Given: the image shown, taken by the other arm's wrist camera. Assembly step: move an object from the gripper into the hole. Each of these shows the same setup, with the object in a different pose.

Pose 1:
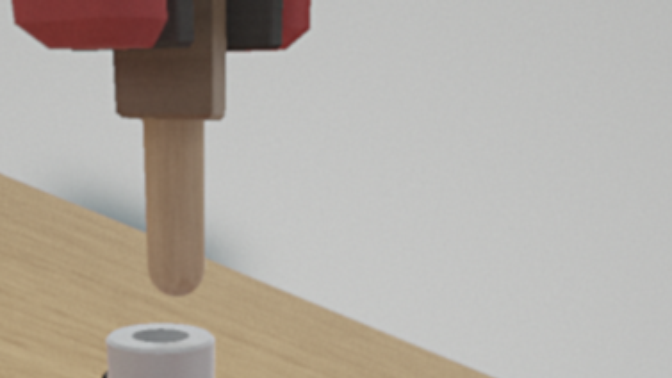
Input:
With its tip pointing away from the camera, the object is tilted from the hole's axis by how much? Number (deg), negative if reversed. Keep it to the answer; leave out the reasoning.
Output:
0
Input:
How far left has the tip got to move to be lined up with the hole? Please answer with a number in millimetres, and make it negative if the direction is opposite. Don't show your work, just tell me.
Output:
+2.0
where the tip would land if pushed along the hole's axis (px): (177, 335)

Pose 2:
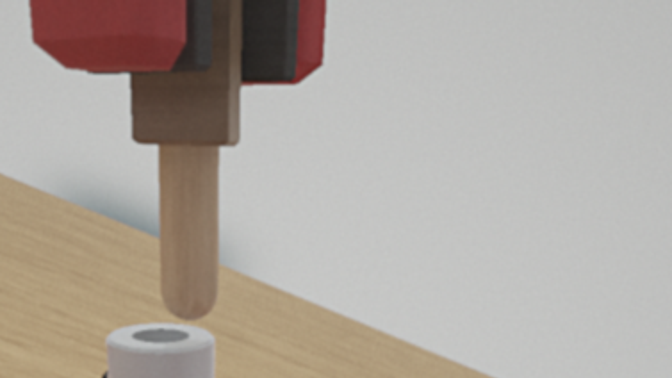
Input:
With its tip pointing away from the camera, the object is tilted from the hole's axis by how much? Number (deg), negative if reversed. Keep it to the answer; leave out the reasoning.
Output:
-1
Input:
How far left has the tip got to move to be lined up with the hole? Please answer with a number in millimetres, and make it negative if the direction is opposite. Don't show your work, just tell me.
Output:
+3.4
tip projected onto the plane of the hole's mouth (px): (190, 338)

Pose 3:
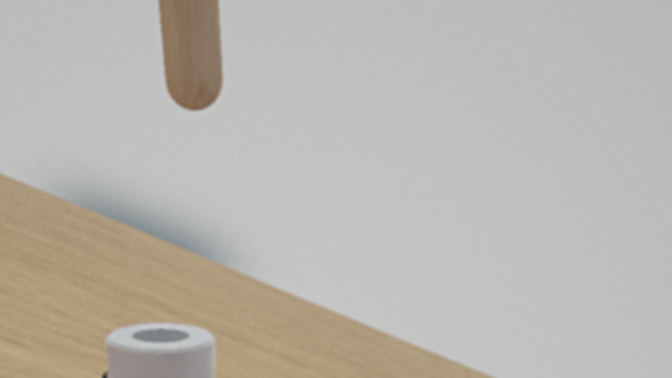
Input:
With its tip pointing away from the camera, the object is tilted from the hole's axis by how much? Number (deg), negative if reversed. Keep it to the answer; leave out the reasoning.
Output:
+1
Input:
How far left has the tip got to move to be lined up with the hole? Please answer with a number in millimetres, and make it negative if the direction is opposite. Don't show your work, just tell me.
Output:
+4.4
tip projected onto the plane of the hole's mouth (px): (197, 321)

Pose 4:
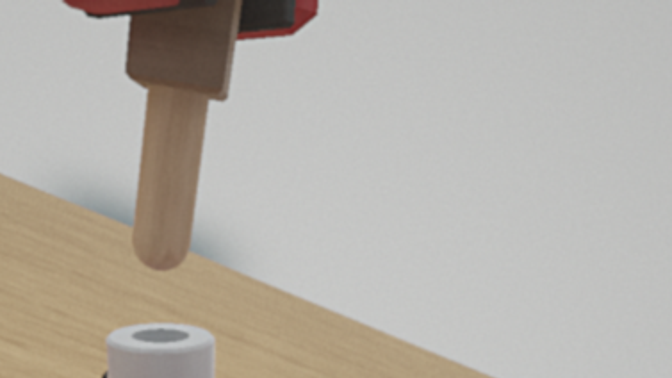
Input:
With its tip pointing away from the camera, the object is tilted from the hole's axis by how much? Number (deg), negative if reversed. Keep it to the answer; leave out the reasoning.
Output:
-1
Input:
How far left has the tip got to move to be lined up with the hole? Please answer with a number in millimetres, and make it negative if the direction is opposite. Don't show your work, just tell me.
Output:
-0.1
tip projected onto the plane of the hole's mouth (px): (159, 335)

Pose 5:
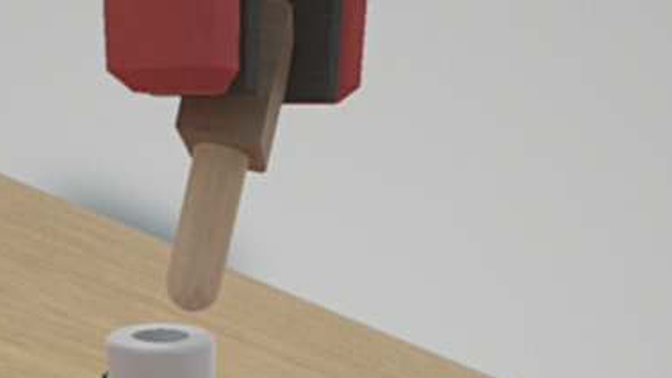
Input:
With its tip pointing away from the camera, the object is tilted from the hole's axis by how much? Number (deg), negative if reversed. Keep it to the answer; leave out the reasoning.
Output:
-17
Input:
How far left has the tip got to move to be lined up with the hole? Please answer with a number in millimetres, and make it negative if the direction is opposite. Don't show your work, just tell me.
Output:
+3.2
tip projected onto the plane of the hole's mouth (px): (187, 332)
